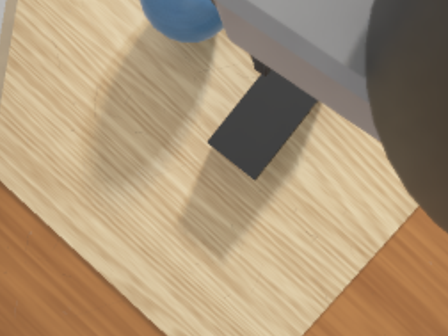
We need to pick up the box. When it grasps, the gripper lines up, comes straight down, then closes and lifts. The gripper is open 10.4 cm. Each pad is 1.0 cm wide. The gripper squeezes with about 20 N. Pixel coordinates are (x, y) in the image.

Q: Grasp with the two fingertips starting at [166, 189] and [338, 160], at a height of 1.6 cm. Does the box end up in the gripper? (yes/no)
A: no
